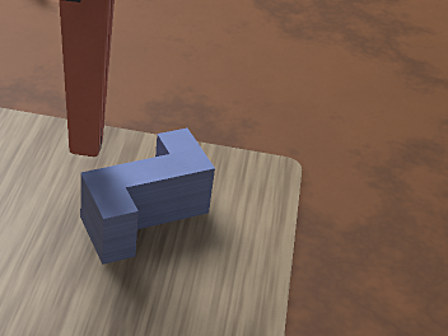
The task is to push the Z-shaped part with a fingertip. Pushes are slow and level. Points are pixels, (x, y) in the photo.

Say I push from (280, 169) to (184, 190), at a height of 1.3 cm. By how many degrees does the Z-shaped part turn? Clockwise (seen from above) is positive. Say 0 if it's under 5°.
0
